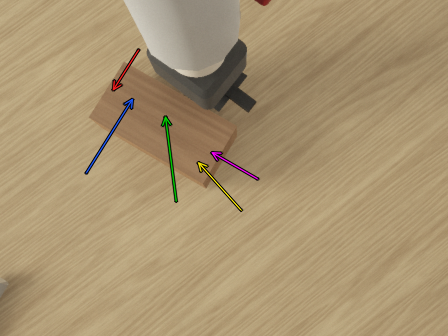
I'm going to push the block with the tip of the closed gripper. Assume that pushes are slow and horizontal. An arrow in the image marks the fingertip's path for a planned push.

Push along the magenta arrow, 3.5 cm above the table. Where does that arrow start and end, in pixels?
From (257, 178) to (212, 152)

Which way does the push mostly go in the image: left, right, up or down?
left

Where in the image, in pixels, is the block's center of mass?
(166, 127)

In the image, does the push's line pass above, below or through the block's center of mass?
Through it

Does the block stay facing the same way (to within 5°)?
Yes.
